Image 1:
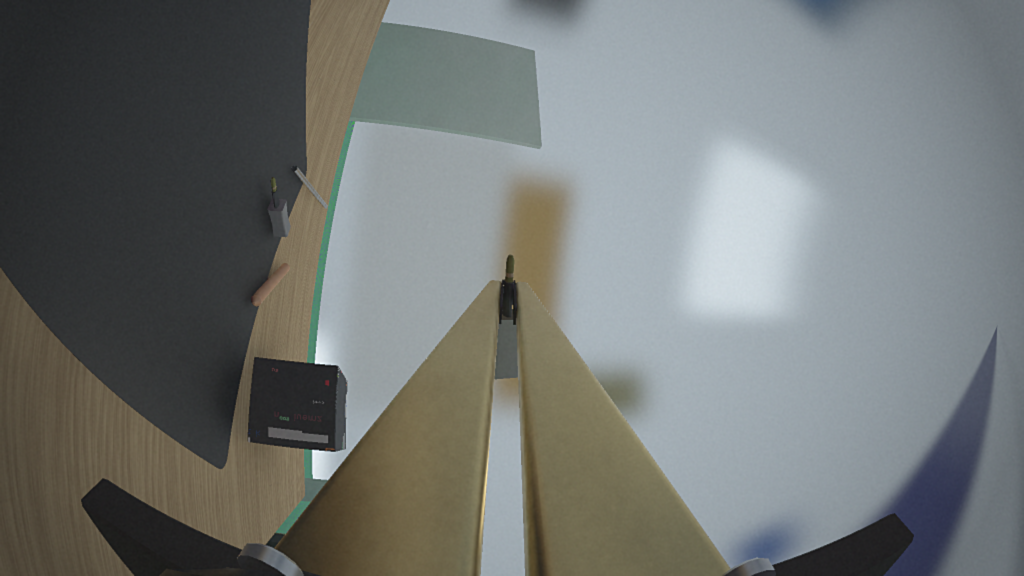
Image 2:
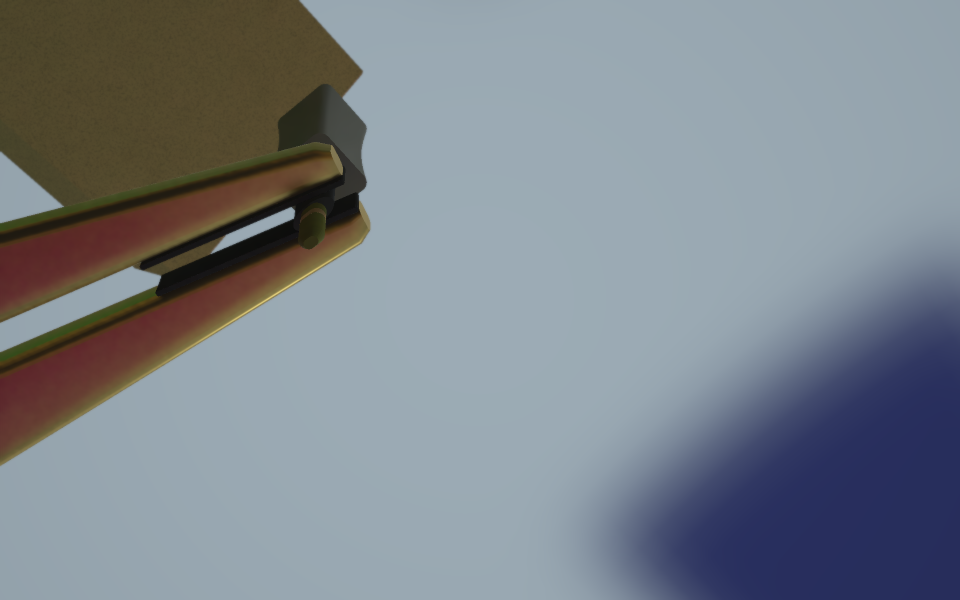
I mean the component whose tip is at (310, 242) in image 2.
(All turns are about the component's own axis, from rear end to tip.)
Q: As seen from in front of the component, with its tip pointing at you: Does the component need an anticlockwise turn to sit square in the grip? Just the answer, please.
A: No

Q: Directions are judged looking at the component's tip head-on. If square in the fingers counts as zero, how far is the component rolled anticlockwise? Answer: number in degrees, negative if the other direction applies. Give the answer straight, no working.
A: 16
